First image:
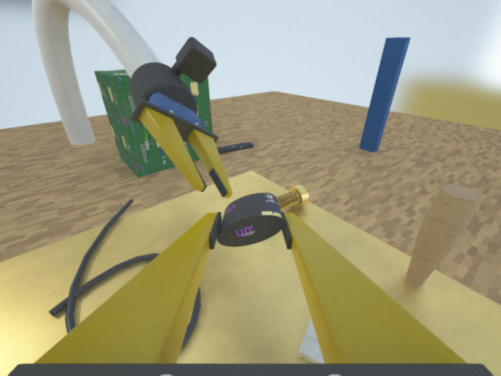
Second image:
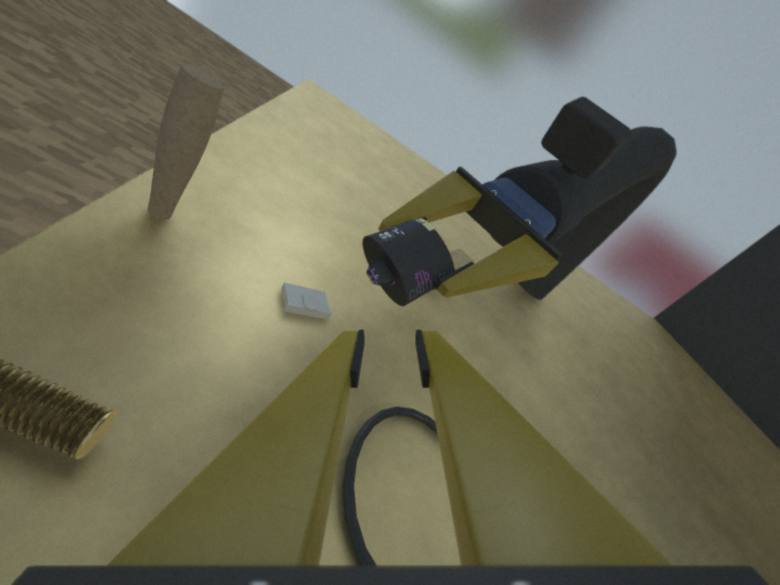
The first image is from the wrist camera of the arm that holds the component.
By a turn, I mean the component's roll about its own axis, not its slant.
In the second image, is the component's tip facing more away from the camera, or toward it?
toward
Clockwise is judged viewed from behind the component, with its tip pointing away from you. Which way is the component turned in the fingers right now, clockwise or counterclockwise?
counterclockwise
